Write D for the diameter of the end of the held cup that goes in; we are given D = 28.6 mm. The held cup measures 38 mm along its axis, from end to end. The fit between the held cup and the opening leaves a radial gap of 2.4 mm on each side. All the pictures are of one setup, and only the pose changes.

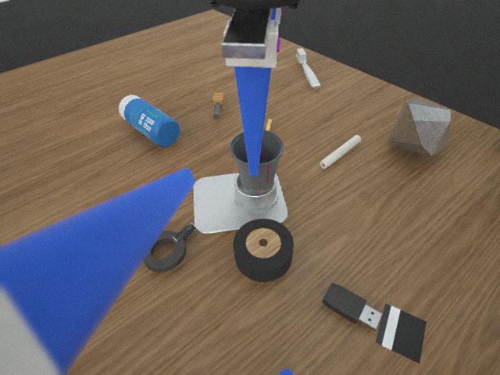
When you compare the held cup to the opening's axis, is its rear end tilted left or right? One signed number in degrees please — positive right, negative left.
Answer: 0
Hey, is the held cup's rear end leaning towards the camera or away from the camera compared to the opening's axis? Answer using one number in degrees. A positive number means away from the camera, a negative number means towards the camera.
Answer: -1

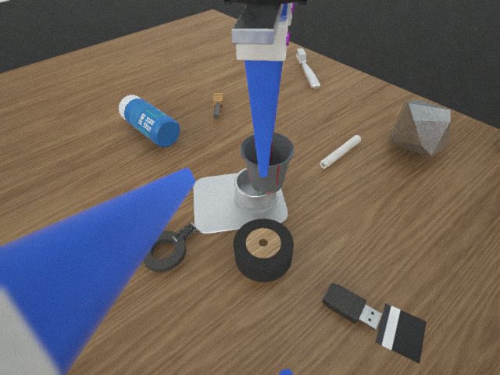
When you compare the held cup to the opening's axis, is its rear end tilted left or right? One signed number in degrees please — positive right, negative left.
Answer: 0
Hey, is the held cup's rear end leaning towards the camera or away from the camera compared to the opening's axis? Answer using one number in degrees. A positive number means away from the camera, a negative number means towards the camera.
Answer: 0

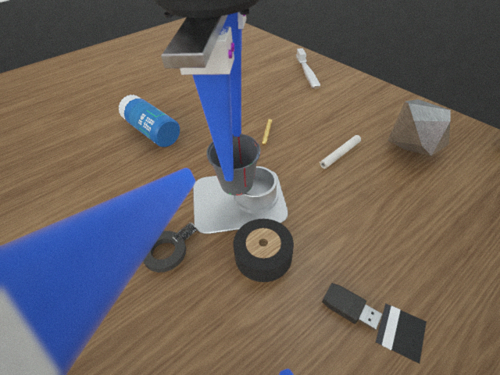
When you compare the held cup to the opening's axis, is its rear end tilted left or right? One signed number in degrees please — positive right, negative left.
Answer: 0
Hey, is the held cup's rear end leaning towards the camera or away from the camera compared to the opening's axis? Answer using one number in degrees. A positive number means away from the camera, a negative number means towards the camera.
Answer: -2

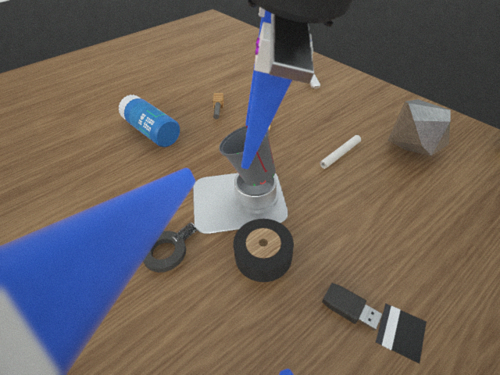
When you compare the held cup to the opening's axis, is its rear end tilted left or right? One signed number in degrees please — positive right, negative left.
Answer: -20
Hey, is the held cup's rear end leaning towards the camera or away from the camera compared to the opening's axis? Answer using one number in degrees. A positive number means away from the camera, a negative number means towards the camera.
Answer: +10

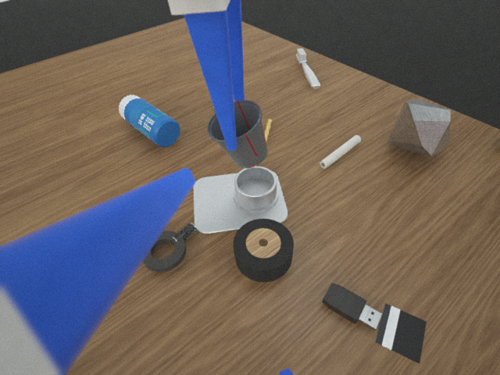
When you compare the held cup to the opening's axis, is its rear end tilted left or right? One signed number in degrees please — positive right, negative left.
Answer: -17
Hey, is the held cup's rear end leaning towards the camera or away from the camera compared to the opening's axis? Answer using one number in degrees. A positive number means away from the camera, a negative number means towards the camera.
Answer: -4
